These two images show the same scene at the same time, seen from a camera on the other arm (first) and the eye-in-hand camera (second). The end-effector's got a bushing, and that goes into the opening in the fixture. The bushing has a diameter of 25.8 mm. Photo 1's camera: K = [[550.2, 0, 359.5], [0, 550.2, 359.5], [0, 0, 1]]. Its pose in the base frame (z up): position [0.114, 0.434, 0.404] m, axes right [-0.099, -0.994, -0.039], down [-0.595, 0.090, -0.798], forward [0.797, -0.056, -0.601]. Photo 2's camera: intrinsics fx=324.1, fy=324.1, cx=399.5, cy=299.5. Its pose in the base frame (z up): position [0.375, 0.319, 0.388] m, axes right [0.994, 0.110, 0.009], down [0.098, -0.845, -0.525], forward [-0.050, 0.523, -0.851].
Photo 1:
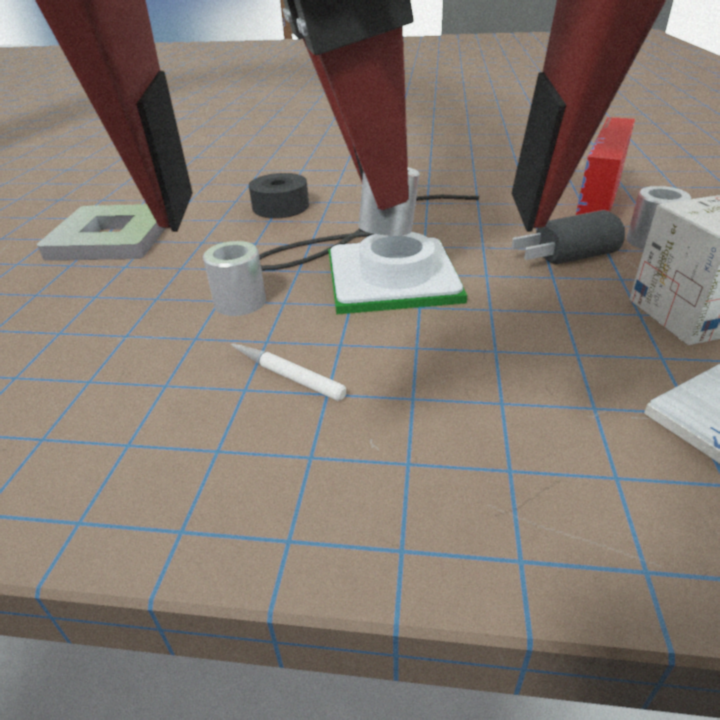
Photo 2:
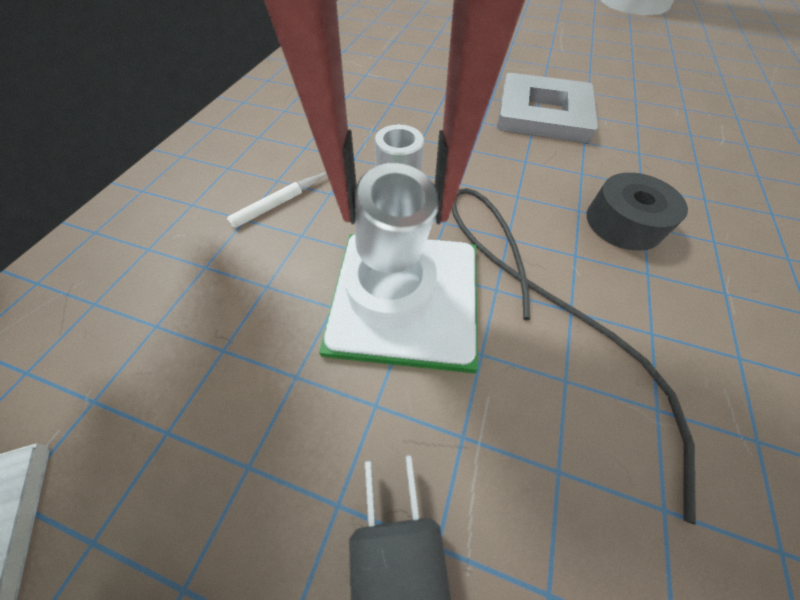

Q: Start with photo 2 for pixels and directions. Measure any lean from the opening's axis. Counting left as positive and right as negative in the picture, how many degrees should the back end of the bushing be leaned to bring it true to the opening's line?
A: 7°
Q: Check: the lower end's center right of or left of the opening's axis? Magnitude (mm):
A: 0 mm
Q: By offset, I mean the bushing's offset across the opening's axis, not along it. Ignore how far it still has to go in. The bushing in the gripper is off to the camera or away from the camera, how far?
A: Away from the camera, 6 mm.
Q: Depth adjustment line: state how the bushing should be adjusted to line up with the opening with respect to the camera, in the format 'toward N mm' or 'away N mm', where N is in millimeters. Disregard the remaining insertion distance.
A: toward 6 mm
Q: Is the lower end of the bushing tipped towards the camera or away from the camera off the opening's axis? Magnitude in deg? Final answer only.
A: Away, 9 degrees
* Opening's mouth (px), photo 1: (396, 246)
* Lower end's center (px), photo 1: (385, 228)
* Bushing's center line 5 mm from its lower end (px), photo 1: (386, 217)
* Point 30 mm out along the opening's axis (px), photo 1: (396, 186)
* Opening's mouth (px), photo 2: (390, 271)
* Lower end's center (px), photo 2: (389, 242)
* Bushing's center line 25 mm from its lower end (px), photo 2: (397, 199)
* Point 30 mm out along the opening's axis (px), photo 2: (388, 215)
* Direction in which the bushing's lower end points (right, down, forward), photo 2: [-0.13, 0.38, 0.92]
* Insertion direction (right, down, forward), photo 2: [-0.01, 0.53, 0.85]
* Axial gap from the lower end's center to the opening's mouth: 11 mm
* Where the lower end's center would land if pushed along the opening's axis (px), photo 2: (389, 260)
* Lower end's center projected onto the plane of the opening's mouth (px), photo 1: (385, 248)
